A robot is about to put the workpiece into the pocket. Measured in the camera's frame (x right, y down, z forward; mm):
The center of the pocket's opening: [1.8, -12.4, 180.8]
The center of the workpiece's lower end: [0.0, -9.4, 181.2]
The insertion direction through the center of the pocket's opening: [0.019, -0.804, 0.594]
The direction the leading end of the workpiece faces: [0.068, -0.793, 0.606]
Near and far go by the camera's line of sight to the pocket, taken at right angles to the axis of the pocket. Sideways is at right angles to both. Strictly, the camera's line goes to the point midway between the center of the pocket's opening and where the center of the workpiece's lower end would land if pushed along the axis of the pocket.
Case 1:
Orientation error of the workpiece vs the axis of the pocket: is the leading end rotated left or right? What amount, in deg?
Right, 3 degrees
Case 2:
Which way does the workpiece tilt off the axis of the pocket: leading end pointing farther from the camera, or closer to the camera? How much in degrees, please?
Farther, 1 degree
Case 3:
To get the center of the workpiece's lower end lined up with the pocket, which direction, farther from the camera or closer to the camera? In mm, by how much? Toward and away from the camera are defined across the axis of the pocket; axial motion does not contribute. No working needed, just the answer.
Closer, 2 mm
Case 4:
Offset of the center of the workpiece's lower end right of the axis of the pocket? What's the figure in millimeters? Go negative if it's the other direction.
-2
